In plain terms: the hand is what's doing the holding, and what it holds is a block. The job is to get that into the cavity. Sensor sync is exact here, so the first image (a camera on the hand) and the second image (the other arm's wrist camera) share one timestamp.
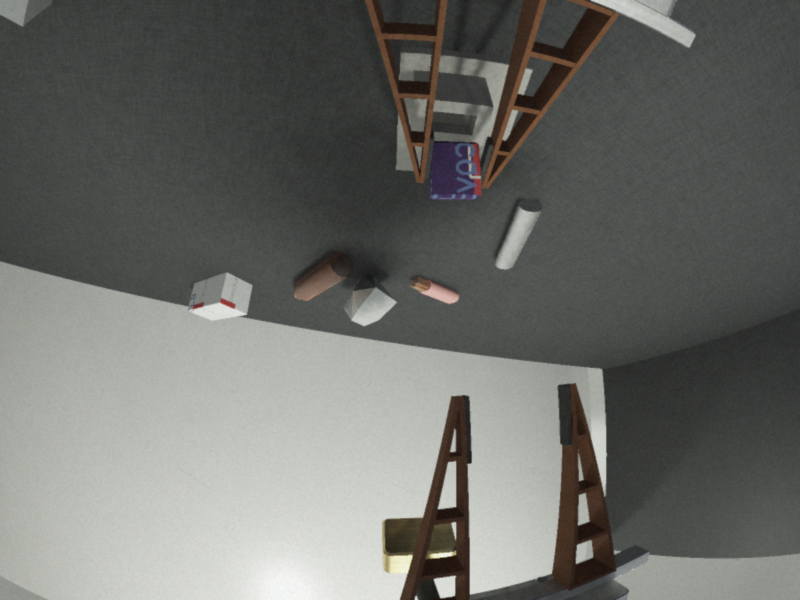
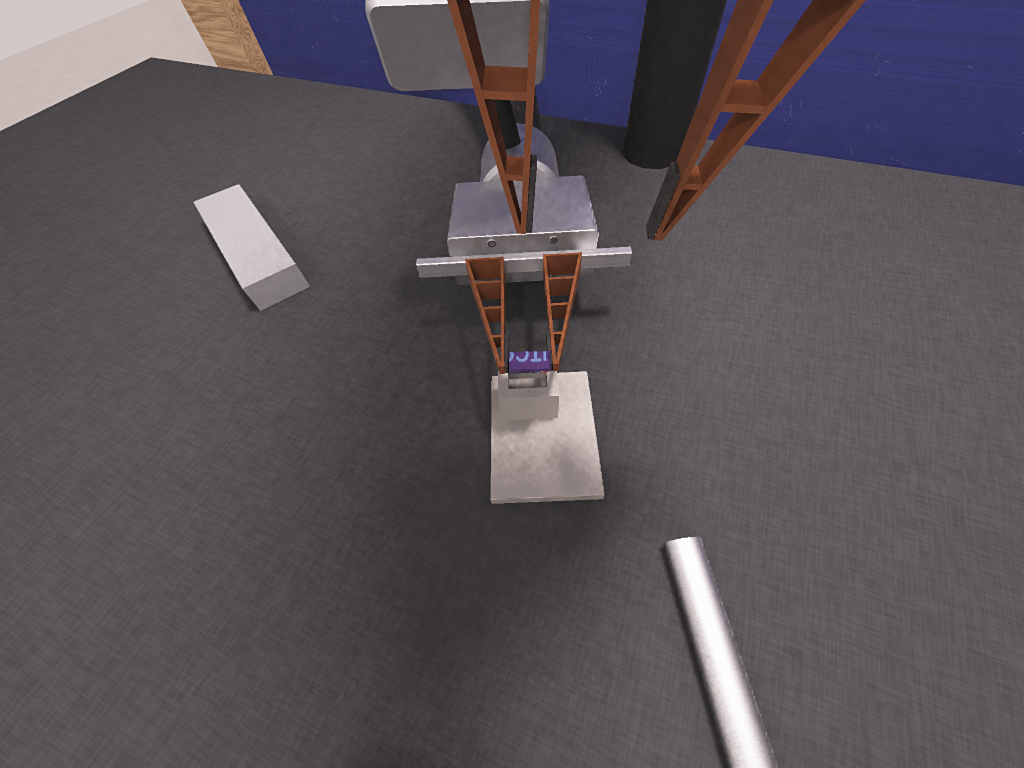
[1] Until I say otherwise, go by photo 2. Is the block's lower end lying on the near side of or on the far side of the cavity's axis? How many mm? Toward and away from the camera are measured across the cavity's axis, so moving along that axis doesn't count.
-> 0.2 mm to the far side
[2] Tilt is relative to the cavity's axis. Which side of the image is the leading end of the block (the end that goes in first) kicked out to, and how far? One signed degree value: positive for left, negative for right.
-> 4°
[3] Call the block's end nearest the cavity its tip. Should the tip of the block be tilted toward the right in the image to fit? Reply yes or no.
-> yes
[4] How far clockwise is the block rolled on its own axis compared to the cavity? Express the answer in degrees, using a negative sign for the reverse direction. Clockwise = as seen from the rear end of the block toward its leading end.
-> 0
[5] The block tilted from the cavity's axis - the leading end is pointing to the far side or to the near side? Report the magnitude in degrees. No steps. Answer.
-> 33° to the far side
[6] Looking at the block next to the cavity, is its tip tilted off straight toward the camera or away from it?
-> Its tip is tilted off away from the camera.
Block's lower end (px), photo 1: (452, 143)
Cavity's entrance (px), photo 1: (450, 123)
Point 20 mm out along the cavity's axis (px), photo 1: (453, 157)
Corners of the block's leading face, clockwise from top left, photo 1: (432, 140), (475, 142), (471, 146), (430, 145)
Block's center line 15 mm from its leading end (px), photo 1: (454, 182)
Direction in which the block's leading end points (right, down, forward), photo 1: [-0.03, -0.98, -0.20]
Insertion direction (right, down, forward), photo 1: [0.03, -0.93, 0.36]
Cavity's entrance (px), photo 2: (527, 379)
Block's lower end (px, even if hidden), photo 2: (526, 364)
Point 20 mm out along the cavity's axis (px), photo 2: (526, 355)
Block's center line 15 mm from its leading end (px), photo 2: (529, 362)
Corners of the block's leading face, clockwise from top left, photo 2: (510, 357), (542, 357), (543, 370), (510, 371)
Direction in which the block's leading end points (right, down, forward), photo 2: [-0.05, 0.00, 1.00]
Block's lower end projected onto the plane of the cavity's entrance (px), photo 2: (527, 379)
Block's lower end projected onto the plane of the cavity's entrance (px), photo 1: (450, 122)
